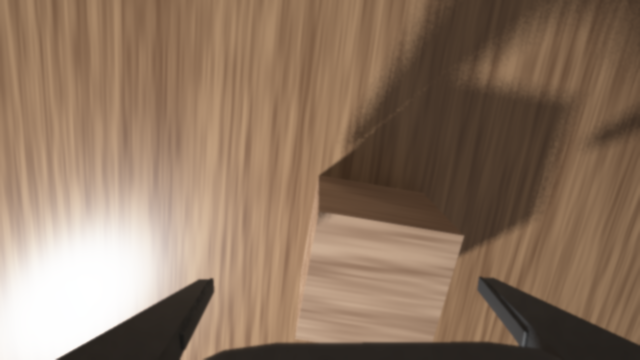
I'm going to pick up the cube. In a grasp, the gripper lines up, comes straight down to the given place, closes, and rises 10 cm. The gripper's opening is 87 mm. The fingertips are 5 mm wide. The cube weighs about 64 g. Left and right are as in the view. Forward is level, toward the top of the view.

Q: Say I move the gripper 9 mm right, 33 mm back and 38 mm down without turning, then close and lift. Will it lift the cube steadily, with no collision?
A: No

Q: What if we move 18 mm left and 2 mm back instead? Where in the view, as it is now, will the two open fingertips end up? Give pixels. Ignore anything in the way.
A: (160, 290) and (422, 289)

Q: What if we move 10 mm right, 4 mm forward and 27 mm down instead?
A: (257, 239) and (476, 238)

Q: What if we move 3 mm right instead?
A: (224, 284) and (487, 283)

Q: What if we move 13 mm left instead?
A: (173, 284) and (437, 283)
